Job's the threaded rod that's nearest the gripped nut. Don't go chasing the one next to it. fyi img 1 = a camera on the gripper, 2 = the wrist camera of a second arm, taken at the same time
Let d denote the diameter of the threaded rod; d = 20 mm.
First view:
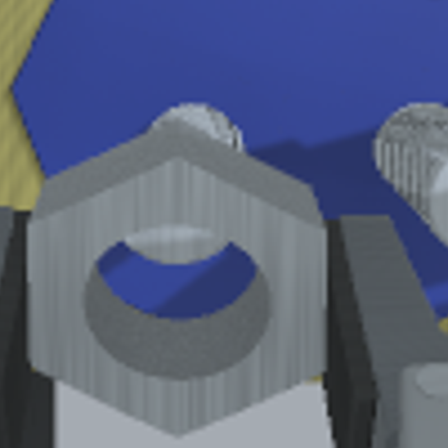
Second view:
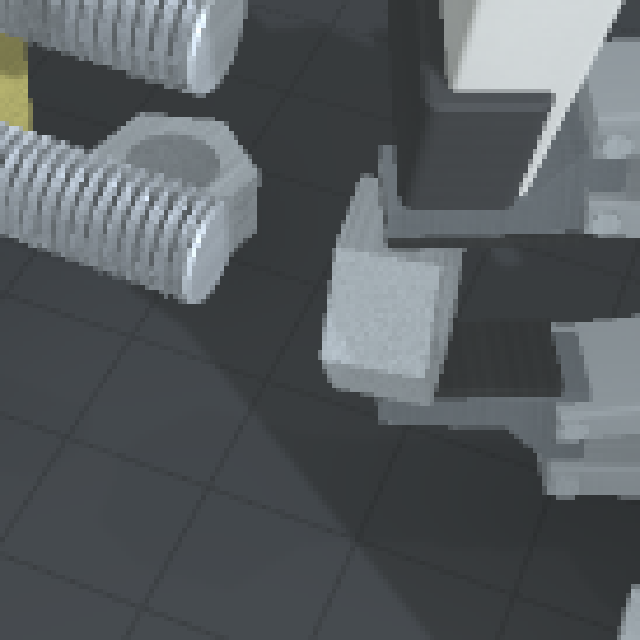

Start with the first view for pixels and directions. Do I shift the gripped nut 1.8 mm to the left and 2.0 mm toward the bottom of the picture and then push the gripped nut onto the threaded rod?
No. That move goes the wrong way. Swing the gripped nut's tail end 3° to the left and 10° toward the top of the picture, pivoting on its leading end. Move the gripped nut 1.8 mm to the left and 2.0 mm toward the top of the picture. Then guide it straight on.
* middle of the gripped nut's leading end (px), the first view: (177, 251)
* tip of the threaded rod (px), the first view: (173, 204)
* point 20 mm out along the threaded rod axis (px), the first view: (164, 230)
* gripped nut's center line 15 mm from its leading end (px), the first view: (177, 298)
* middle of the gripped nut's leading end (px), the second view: (346, 282)
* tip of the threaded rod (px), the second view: (213, 252)
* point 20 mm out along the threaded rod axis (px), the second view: (320, 290)
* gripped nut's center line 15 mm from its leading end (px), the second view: (434, 298)
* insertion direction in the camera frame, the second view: [-0.89, -0.30, 0.34]
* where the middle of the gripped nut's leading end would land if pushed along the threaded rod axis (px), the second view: (218, 237)
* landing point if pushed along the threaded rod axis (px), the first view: (186, 217)
